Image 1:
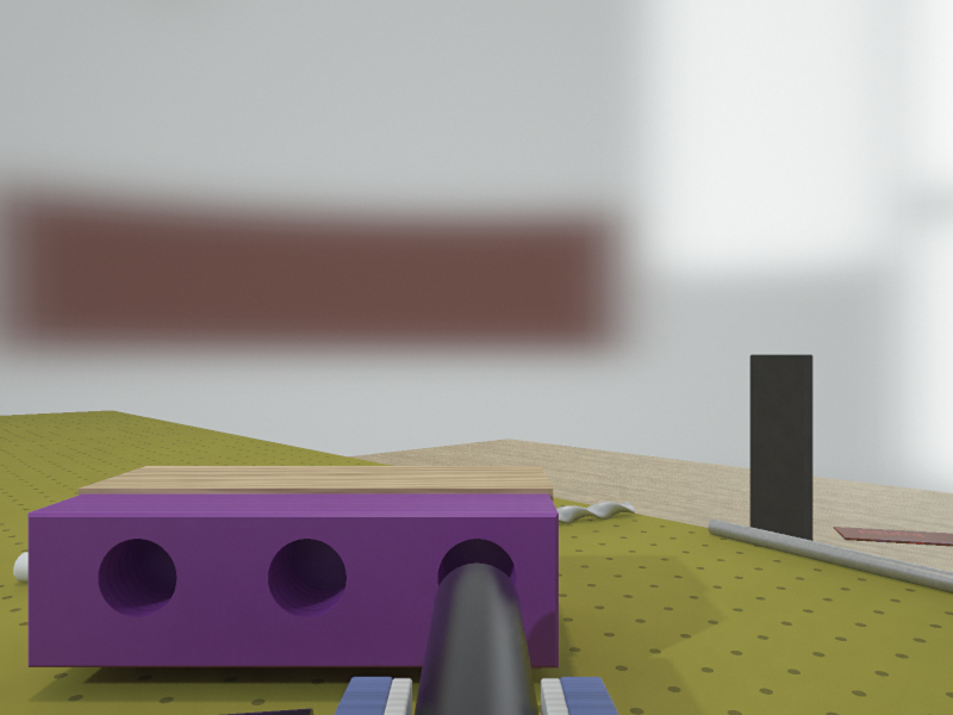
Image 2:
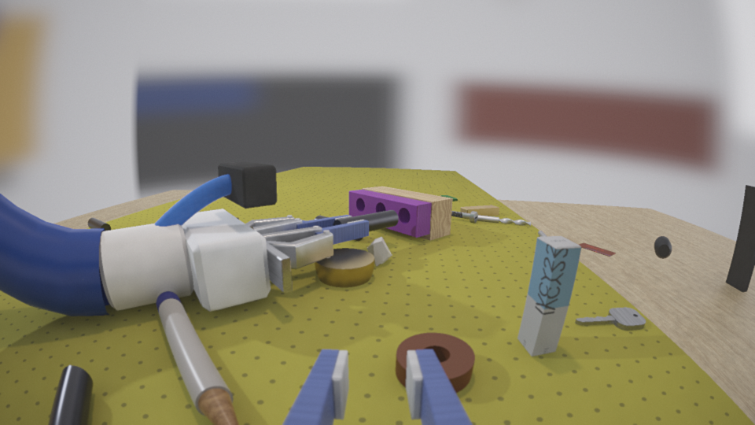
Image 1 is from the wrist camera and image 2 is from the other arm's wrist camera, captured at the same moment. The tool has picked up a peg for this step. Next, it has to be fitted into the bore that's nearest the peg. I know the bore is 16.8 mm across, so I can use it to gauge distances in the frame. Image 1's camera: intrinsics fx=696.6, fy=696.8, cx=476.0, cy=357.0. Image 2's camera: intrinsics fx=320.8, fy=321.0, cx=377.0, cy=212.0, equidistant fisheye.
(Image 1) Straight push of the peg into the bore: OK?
Yes. It's lined up and straight, so push it straight in.
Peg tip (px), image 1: (476, 606)
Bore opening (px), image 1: (476, 578)
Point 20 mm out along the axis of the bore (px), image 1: (477, 612)
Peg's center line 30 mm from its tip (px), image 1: (476, 679)
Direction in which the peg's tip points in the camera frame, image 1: [0.00, 0.00, 1.00]
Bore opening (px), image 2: (404, 215)
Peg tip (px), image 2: (392, 218)
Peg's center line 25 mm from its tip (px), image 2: (373, 221)
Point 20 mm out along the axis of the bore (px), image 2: (390, 218)
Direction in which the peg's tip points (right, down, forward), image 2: [0.75, -0.13, 0.65]
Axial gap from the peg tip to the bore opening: 16 mm
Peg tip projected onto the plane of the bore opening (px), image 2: (404, 215)
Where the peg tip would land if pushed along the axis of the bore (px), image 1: (476, 578)
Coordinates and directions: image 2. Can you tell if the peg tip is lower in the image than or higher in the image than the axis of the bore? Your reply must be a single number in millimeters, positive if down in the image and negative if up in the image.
0
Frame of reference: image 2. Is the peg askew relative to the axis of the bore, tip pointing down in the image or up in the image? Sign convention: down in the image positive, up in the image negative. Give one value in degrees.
0
